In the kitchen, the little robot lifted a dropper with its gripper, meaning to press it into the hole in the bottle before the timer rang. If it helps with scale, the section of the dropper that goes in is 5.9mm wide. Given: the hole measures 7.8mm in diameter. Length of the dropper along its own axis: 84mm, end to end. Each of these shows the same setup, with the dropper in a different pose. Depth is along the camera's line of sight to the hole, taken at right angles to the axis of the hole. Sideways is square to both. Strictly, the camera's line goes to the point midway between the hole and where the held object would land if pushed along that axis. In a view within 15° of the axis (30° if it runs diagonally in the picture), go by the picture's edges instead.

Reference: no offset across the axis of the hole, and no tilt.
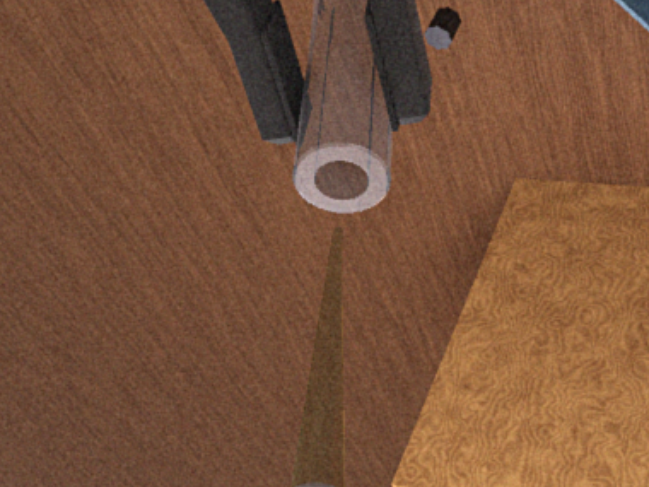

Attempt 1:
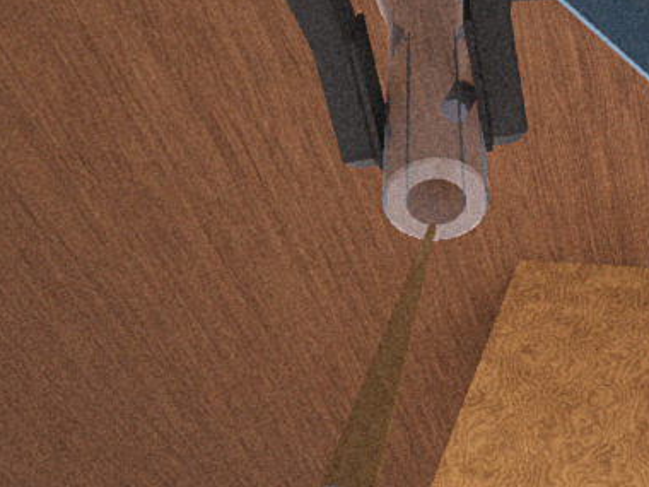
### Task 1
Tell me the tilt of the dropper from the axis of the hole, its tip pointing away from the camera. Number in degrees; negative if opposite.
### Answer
-8
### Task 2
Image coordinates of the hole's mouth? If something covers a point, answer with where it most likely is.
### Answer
[435, 202]
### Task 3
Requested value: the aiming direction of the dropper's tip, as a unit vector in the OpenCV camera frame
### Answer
[0.27, -0.77, 0.57]
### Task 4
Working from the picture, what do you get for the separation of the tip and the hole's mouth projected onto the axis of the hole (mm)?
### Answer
0.3

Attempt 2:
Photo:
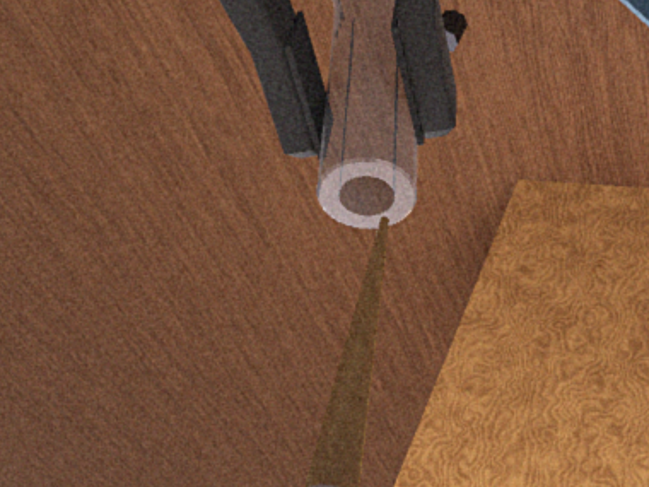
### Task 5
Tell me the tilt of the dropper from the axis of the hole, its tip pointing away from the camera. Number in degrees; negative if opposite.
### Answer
-4
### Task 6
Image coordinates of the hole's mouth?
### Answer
[366, 196]
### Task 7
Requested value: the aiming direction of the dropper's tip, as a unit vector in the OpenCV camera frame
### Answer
[0.15, -0.80, 0.59]
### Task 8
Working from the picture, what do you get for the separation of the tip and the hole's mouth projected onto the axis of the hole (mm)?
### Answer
6.5

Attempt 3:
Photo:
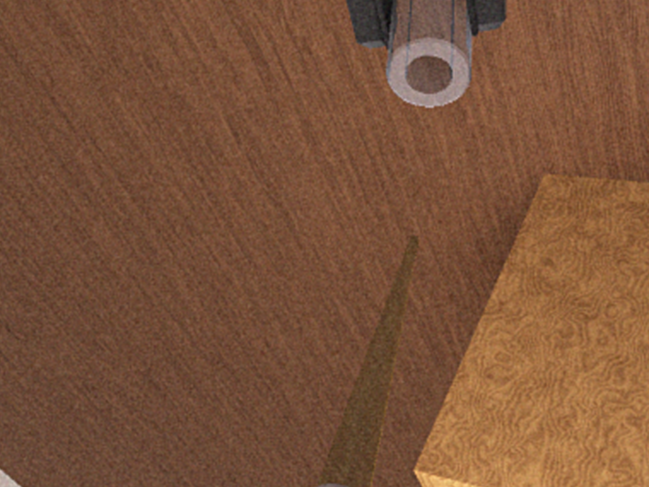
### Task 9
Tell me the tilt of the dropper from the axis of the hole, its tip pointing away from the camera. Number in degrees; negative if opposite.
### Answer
0
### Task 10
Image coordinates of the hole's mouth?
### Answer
[428, 75]
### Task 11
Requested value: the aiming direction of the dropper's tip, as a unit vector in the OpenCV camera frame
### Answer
[0.22, -0.74, 0.63]
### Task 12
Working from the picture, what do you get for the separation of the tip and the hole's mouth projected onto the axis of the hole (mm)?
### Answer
38.1

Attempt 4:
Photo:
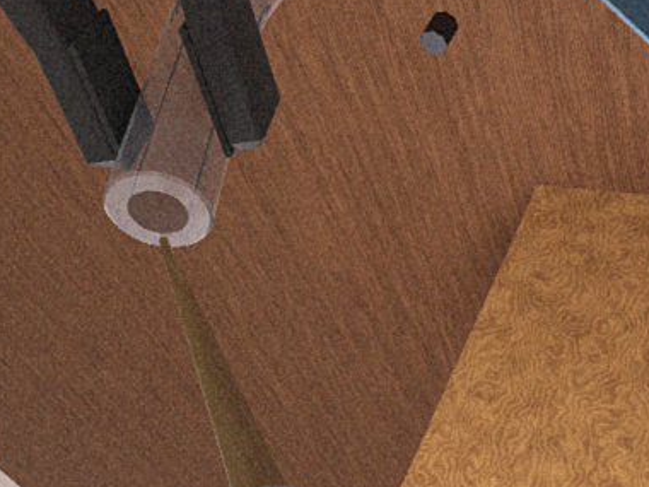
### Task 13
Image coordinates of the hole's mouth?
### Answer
[157, 212]
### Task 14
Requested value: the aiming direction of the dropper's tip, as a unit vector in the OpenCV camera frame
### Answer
[-0.41, -0.73, 0.55]
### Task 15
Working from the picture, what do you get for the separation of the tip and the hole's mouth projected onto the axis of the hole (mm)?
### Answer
0.4

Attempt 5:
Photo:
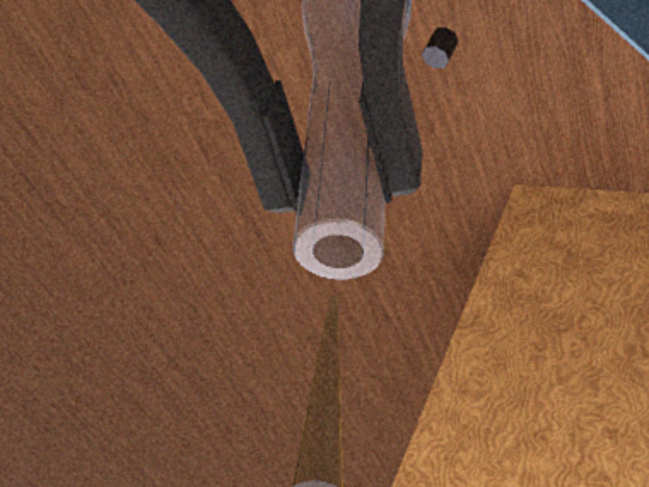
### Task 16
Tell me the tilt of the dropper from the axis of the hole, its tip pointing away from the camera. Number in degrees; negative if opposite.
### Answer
17
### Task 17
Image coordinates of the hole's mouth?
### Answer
[338, 251]
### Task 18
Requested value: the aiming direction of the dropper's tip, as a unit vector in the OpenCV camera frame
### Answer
[0.00, -0.55, 0.84]
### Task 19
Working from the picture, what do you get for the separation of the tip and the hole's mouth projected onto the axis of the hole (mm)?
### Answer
9.5

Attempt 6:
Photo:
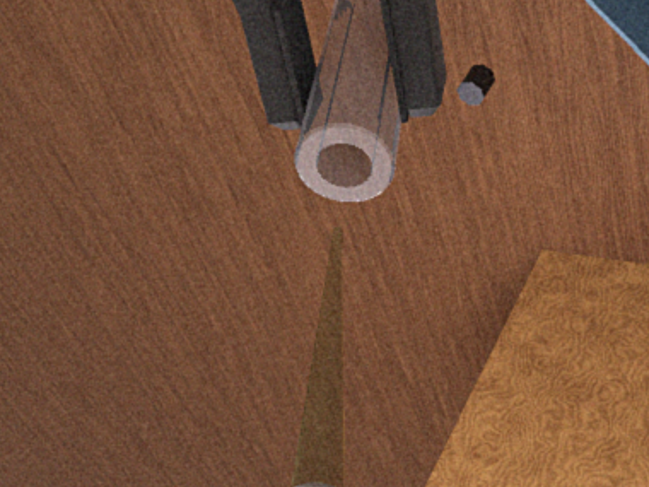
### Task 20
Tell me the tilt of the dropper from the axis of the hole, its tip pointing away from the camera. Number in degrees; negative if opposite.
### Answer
-3
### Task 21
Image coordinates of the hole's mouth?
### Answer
[344, 165]
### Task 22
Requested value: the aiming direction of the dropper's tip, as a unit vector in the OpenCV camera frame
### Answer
[0.02, -0.76, 0.65]
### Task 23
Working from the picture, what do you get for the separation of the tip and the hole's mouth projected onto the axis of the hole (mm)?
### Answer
7.6

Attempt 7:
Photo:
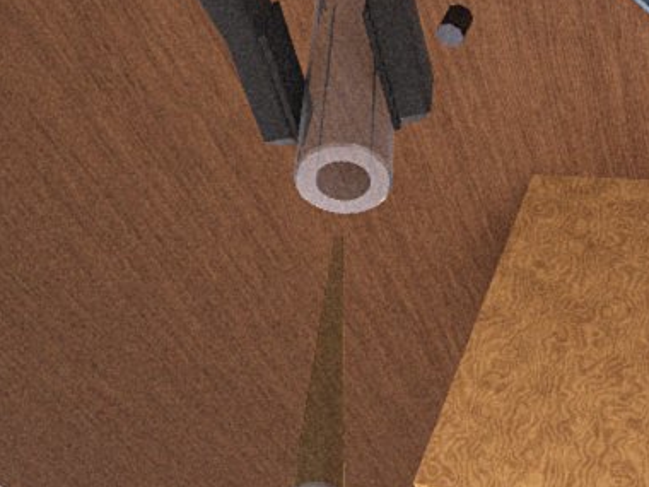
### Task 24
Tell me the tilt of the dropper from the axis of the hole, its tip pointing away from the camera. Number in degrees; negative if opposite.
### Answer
2
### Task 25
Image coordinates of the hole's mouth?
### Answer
[343, 181]
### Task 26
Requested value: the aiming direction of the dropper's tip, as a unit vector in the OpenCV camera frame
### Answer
[0.02, -0.74, 0.67]
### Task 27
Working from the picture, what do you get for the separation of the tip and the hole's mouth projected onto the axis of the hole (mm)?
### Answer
8.6
